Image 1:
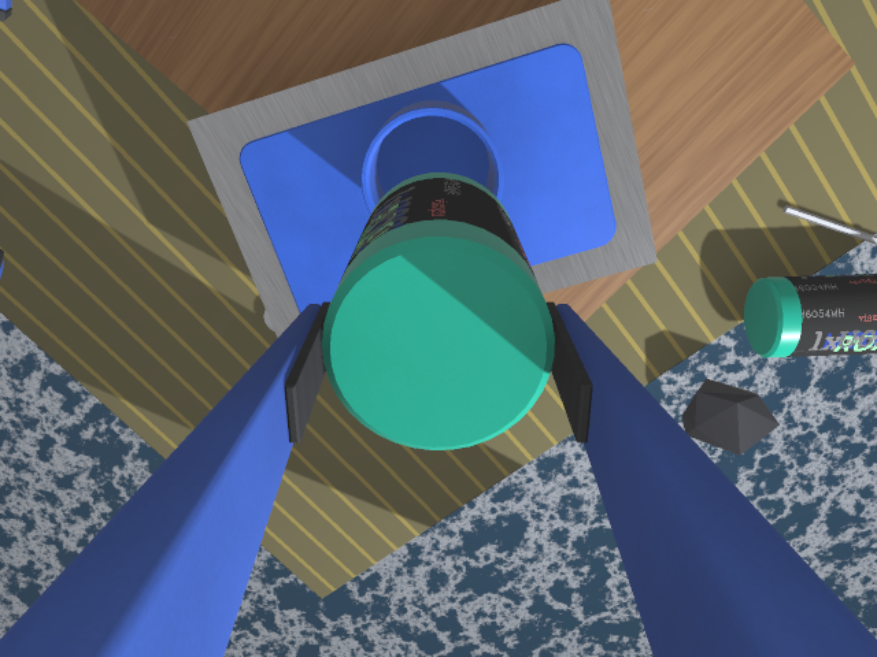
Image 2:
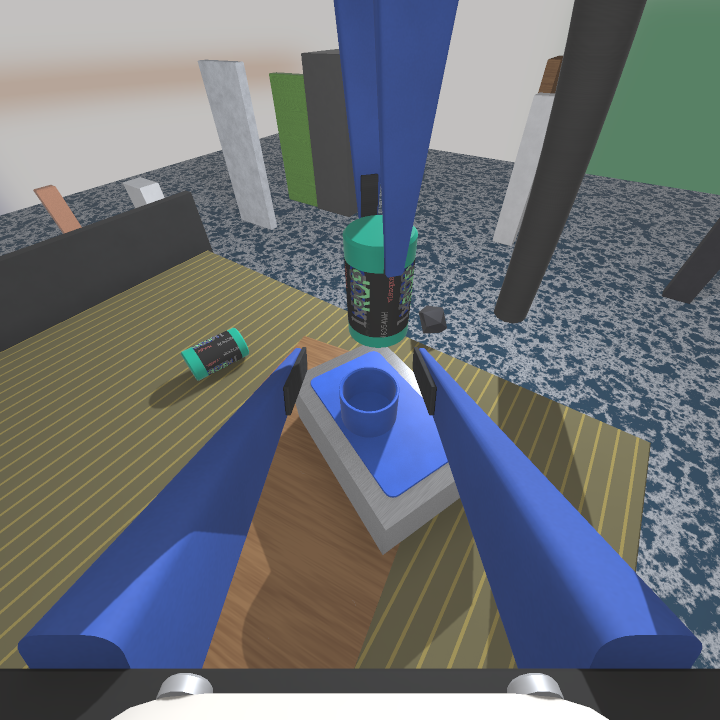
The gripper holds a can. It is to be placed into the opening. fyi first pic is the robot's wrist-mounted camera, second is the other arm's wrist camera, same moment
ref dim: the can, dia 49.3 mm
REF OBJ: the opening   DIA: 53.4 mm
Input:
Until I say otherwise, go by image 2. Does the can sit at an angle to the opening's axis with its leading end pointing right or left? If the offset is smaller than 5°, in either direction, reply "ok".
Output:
ok

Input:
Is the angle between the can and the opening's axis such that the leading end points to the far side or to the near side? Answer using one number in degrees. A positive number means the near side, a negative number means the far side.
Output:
0

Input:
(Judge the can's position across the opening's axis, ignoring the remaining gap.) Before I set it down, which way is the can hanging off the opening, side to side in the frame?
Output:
Right

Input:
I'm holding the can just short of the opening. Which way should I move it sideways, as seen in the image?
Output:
Left.

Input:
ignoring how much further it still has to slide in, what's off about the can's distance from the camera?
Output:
it's too far

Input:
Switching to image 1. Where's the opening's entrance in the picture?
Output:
(432, 181)

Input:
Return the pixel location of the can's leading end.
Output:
(439, 247)

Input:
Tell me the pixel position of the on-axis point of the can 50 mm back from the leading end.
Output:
(438, 297)

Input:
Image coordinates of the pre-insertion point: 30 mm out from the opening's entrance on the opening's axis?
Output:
(431, 195)

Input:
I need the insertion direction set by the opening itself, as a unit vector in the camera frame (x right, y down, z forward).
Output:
[0.00, -0.38, 0.93]

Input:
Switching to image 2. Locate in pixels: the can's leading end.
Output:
(378, 329)

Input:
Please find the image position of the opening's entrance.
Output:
(369, 388)

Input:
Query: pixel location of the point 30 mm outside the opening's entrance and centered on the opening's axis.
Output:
(369, 367)

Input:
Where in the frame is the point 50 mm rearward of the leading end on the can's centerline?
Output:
(379, 277)

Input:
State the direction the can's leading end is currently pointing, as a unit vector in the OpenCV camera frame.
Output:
[0.02, 0.69, 0.73]

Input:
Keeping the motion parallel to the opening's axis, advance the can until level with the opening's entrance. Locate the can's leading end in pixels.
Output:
(376, 384)

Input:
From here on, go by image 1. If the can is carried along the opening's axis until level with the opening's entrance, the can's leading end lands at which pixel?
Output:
(439, 202)
